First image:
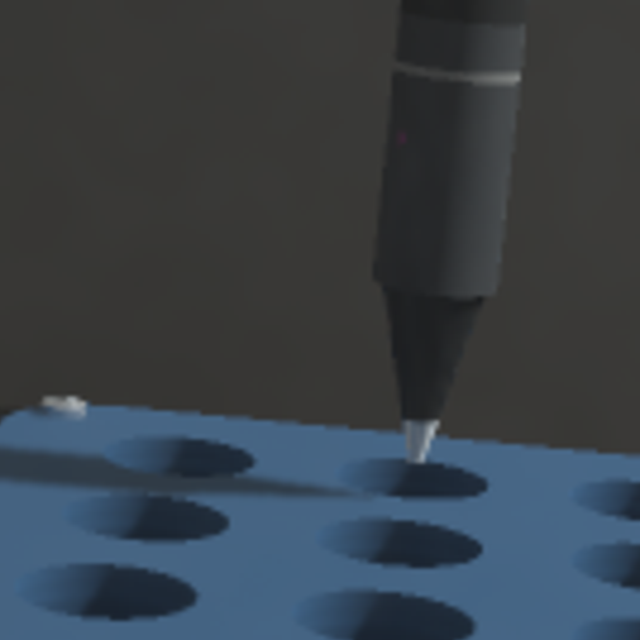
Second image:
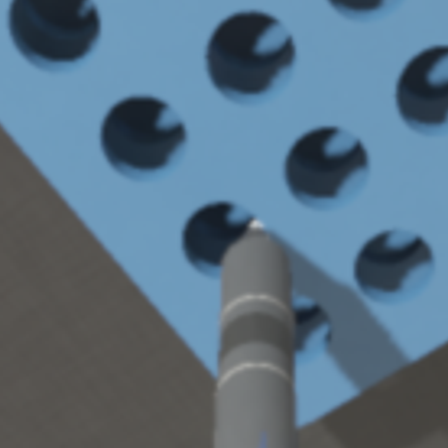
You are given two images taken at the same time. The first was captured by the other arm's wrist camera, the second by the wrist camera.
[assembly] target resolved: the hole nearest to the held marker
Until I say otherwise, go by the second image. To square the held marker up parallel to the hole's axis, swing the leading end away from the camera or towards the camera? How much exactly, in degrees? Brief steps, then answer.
Leading end at [256, 224]
50 mm back along its center line: [256, 365]
If it were straight, that would be at [257, 370]
The difference has a component of 5.3 px towards the camera
At about 5.51 px/mm, that's 5.3 / 5.51 = 1.0 mm
Its tail end leans asin(1.0 / 50) = 1° that way, so its leading end points away from the camera
=> 1° towards
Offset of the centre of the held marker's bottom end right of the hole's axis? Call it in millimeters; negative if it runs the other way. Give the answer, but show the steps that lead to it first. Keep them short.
Leading end at [256, 224], hole at [222, 241]
Gap along the axis ≈ 3.9 mm
Pushed straight in, it lands at [256, 215]
Its miss has a component of 33.7 px right
Scale that way ≈ 5.27 px/mm
Offset = 33.7 / 5.27 = 6.4 mm
=> 6.4
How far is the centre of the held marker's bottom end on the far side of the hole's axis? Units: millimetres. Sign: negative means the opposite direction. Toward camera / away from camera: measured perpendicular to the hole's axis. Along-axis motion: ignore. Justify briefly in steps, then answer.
The second image: leading end at [256, 224], hole at [222, 241]
The first image: leading end at [415, 462], hole at [411, 478]
Let g be the gap along the axis, d the offset away from the second image's camera, and s the offset to the right in the second image
s ≈ 6.4 mm
In the second image it looks -3.2 mm out along the axis: 0.45 g + 0.89 d - 0.02 s = -3.2
In the first image it looks 1.6 mm out along the axis: 0.97 g + 0.16 d - 0.2 s = 1.6
Solving: g = 3.9 mm, d = -5.4 mm
=> -5.4
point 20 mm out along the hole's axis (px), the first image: [428, 286]
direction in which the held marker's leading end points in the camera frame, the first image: [-0.10, 0.98, 0.17]
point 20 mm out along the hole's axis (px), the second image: [220, 293]
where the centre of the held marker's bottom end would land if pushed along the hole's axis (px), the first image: [412, 500]
